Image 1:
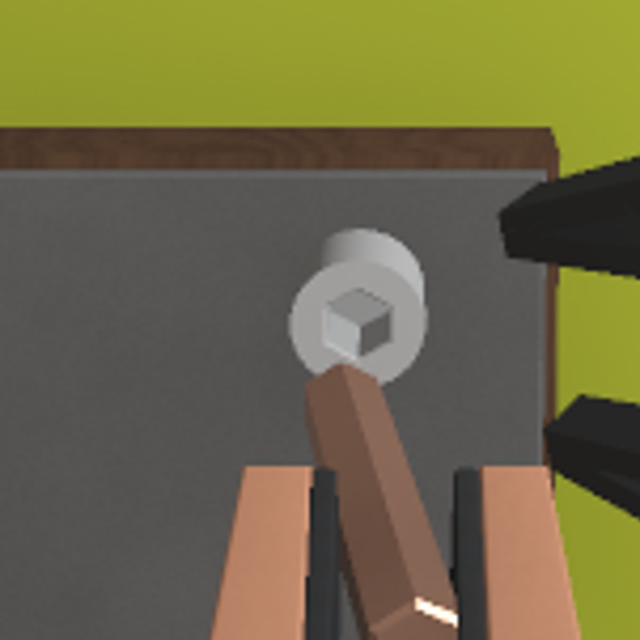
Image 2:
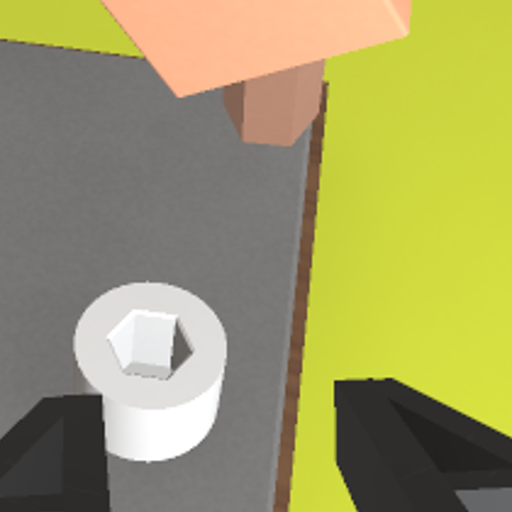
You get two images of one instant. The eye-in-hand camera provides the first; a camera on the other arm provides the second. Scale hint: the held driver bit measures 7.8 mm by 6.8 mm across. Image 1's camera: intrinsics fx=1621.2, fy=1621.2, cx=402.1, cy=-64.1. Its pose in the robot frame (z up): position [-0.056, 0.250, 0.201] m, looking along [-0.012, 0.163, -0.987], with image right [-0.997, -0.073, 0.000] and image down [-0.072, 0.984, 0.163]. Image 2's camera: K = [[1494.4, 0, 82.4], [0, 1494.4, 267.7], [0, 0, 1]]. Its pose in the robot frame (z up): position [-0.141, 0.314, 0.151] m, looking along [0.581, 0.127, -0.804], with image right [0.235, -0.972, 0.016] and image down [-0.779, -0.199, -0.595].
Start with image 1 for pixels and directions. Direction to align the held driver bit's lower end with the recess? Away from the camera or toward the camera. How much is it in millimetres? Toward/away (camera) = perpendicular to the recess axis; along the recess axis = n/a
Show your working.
Image 1: tip at (340, 397), recess at (357, 325)
Image 2: tip at (270, 112), recess at (150, 344)
Let g be the gap along the axis, d the offset away from image 1's camera, and s the offset to the right in image 1
s ≈ -1.2 mm
In image 1 it looks 6.6 mm out along the axis: 0.39 g + 0.92 d + 0.01 s = 6.6
In image 2 it looks 20.0 mm out along the axis: 0.56 g + 0.11 d - 0.82 s = 20.0
Solving: g = 35.5 mm, d = -7.9 mm
Answer: Away, 7.9 mm
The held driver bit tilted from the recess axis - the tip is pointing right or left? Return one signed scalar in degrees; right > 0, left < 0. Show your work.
Tip at (340, 397)
30 mm back along its center line: (399, 593)
If it were straight, that would be at (324, 576)
The difference has a component of 76.1 px right
At about 13.41 px/mm, that's 76.1 / 13.41 = 5.7 mm
Its back end leans asin(5.7 / 30) = 11° that way, so its tip points left
Answer: -11
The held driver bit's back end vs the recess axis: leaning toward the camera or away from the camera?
Away
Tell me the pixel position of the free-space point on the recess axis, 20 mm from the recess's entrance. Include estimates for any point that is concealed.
(352, 402)
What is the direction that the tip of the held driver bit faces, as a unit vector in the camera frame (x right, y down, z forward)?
[-0.19, -0.22, 0.96]
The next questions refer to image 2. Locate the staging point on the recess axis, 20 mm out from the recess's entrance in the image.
(162, 222)
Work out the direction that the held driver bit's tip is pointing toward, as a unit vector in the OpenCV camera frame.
[0.07, 0.44, 0.89]
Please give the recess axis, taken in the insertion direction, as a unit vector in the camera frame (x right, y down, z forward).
[-0.02, 0.59, 0.80]
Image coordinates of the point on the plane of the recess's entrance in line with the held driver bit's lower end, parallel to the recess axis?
(229, 350)
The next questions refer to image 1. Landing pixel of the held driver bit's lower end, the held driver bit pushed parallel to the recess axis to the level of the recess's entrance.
(352, 258)
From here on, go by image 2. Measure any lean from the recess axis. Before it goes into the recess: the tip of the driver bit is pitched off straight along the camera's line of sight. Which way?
Away from the lens
